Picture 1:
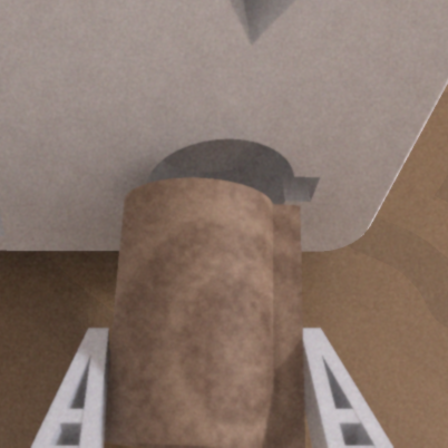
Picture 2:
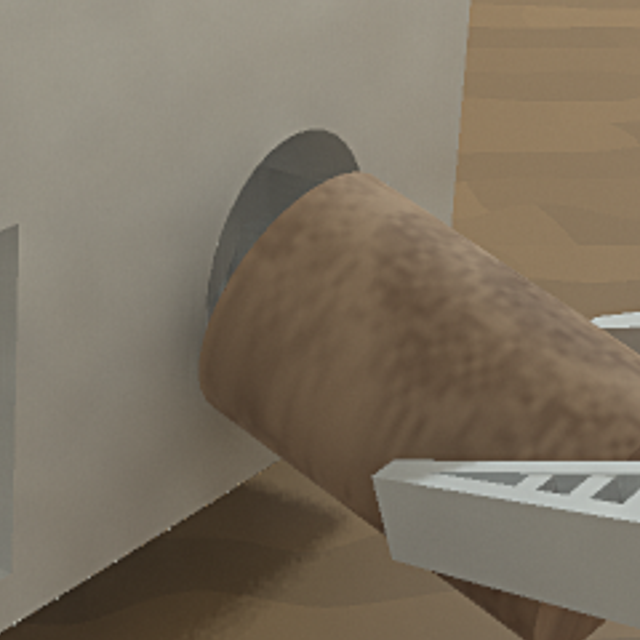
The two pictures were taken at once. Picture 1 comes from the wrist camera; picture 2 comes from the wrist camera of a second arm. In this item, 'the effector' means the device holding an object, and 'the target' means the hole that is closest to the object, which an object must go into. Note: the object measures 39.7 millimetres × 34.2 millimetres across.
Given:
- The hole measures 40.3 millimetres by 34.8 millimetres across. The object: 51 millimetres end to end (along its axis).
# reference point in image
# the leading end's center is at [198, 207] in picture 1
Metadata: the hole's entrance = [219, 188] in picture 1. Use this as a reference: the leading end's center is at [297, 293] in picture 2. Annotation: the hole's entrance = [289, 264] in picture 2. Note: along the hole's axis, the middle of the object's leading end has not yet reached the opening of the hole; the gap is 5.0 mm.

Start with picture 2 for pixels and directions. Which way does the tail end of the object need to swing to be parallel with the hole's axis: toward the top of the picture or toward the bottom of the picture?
up

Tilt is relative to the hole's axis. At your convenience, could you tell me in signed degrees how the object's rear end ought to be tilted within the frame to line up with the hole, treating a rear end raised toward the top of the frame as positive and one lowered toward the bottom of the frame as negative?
+16°

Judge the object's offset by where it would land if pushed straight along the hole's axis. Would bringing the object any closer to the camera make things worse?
Yes
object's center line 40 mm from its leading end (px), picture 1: [190, 388]
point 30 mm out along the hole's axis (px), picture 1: [233, 303]
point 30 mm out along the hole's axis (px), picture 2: [497, 328]
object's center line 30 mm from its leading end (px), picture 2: [486, 427]
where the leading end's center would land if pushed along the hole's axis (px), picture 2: [263, 282]
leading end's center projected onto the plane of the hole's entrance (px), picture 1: [196, 190]
